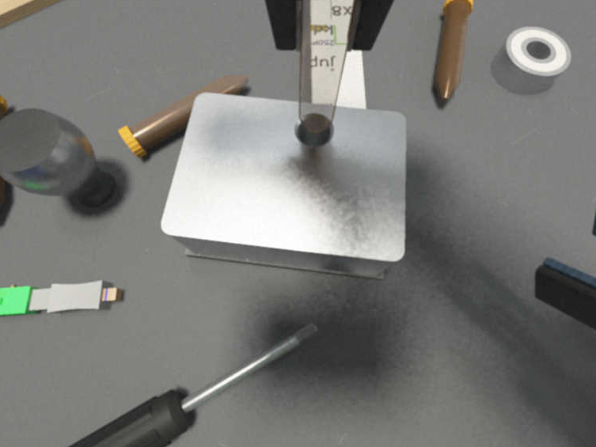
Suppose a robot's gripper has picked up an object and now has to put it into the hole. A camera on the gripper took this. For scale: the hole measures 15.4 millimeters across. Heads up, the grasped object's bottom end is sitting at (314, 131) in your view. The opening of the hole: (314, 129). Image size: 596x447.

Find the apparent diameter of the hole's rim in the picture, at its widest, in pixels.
34 px
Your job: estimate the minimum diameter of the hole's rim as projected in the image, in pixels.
29 px
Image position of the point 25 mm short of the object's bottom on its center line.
(318, 96)
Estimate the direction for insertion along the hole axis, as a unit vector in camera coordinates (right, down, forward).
[0.00, 0.33, 0.94]
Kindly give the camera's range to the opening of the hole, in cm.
15.4 cm
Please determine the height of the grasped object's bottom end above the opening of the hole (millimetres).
3 mm
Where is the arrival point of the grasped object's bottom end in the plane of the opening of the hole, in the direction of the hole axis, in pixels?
(314, 134)
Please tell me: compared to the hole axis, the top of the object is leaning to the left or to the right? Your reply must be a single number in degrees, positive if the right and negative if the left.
+0.6
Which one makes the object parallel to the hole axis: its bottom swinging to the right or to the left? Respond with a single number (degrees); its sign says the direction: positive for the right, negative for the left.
+0.6
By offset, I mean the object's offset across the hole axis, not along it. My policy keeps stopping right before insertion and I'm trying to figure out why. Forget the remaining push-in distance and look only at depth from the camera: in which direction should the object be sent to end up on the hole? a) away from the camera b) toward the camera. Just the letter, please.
a
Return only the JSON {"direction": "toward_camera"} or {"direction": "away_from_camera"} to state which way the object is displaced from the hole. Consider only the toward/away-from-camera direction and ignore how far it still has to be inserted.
{"direction": "toward_camera"}
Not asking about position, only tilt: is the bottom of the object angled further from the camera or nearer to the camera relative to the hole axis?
Further
